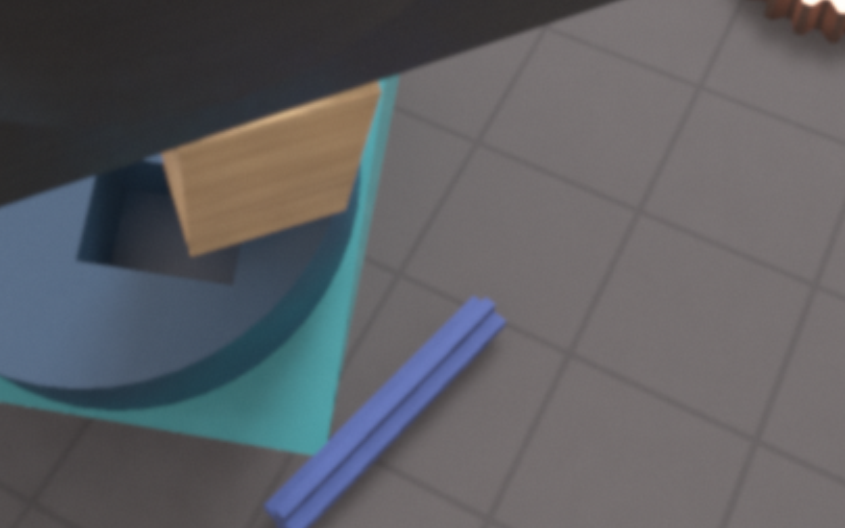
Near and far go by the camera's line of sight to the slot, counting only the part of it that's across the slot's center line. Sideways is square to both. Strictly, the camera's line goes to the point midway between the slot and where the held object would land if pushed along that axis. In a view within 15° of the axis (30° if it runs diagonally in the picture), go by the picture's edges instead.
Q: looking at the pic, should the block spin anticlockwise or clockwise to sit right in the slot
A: clockwise
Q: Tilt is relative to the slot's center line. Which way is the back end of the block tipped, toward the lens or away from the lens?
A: Toward the lens
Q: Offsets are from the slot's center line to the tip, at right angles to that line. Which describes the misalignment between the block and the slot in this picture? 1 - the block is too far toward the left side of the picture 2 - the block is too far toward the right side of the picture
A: 2
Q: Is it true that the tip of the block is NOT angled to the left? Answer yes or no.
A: no
